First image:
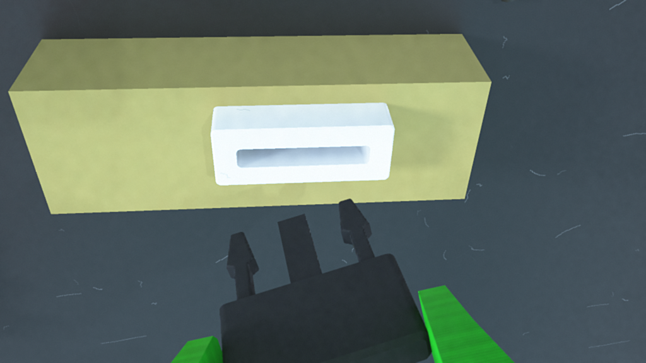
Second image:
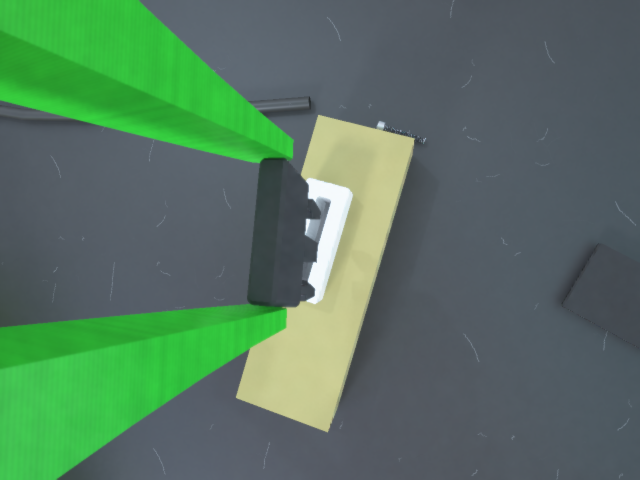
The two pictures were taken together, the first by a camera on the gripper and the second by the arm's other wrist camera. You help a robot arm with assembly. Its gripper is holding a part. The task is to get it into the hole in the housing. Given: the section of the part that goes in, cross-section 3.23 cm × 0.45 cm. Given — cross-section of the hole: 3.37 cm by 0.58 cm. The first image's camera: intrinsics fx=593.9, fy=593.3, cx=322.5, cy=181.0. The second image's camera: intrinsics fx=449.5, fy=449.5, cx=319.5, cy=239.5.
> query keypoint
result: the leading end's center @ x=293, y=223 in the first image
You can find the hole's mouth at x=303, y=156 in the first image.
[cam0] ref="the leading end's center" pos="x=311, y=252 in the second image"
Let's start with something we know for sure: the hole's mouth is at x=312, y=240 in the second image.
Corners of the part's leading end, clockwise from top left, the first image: x=229, y=235, x=351, y=197, x=355, y=212, x=235, y=249
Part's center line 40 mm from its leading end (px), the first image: x=327, y=361
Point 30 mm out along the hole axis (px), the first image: x=312, y=240
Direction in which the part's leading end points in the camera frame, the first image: [-0.19, -0.55, 0.82]
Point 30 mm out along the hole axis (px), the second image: x=293, y=237
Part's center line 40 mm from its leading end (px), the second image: x=271, y=231
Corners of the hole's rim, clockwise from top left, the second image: x=317, y=195, x=331, y=199, x=306, y=285, x=292, y=280
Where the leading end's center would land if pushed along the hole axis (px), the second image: x=321, y=253
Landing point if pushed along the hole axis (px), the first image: x=289, y=172
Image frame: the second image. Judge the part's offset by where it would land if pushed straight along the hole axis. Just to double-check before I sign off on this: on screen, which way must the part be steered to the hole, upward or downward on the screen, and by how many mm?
Upward, 5 mm
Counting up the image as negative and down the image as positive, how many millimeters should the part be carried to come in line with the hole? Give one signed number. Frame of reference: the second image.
-5 mm
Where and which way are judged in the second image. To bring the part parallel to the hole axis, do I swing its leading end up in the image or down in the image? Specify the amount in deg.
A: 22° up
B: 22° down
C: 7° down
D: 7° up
D
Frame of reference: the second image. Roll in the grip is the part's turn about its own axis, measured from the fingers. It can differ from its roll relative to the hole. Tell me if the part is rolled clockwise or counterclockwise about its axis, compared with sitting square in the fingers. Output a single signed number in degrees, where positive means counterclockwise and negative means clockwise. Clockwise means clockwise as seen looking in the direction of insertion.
0
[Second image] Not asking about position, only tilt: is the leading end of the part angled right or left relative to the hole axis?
Right
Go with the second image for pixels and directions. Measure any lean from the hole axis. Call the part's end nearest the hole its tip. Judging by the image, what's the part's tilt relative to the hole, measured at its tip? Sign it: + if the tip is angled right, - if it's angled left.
3°
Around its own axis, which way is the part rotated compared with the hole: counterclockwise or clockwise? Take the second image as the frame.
Counterclockwise
